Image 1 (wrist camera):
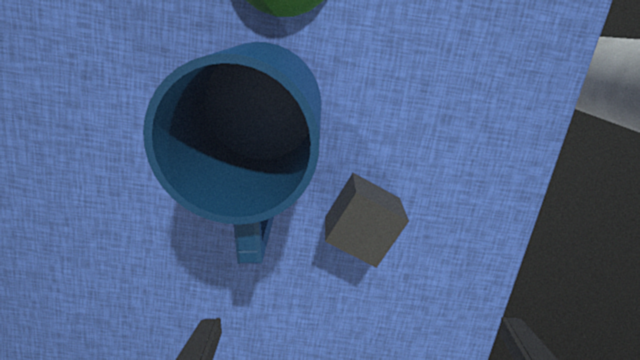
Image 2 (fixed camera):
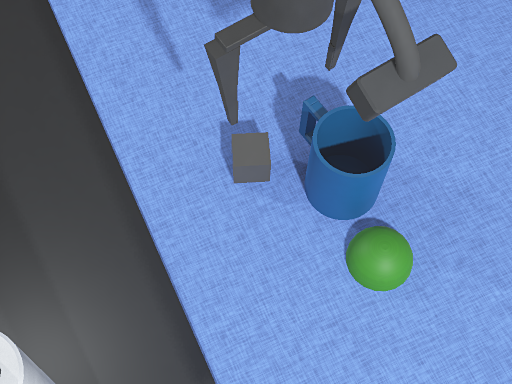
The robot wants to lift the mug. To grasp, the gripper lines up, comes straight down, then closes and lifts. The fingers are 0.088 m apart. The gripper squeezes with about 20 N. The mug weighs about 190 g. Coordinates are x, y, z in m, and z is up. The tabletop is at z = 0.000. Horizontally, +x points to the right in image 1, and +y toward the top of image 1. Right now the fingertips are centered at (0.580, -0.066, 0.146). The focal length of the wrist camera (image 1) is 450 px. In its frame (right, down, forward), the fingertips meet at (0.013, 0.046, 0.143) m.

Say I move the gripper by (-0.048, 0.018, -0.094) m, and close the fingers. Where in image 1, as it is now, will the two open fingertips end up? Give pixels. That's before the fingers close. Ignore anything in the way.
(164, 173) and (339, 172)

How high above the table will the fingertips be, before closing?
0.052 m

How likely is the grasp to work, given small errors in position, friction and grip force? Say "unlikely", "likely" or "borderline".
likely

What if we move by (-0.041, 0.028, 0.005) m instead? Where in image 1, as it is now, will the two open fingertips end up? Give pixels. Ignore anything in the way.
(69, 253) and (375, 252)

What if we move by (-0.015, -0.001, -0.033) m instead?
(200, 273) and (427, 272)

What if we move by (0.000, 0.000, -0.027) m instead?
(237, 278) and (473, 277)

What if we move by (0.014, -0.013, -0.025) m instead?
(275, 310) and (508, 309)

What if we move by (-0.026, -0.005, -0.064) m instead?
(196, 243) and (389, 243)

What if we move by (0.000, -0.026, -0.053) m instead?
(251, 296) and (448, 296)

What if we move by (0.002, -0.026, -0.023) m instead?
(245, 341) and (474, 341)
